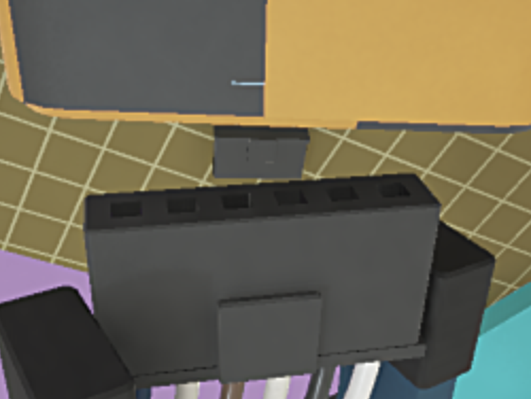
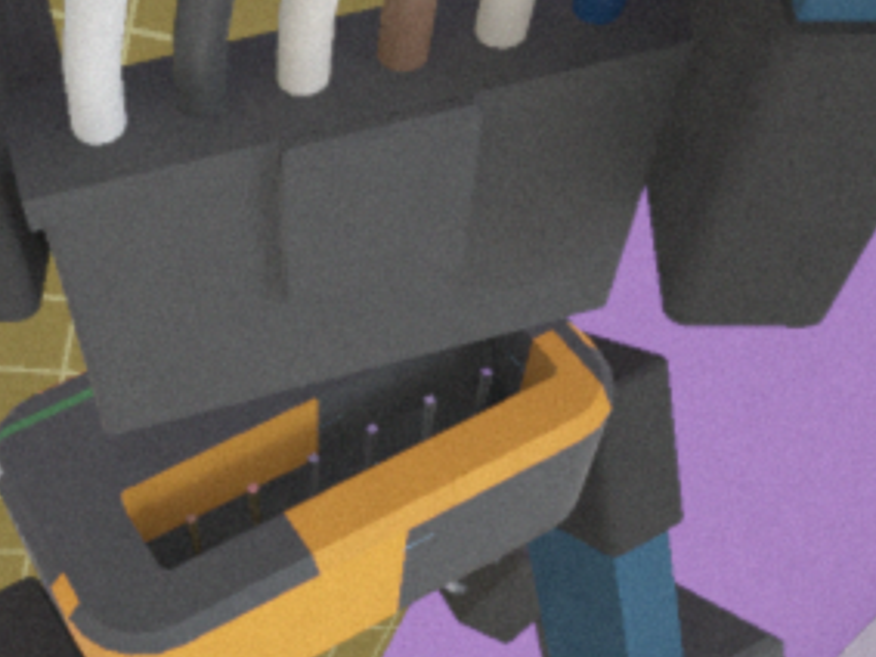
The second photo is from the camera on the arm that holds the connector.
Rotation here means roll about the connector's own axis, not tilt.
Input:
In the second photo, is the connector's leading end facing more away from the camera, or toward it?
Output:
Away
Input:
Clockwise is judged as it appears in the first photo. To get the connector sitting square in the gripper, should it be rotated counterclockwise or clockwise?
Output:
Counterclockwise
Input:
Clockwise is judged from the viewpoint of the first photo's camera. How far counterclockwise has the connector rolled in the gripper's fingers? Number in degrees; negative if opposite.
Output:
-19
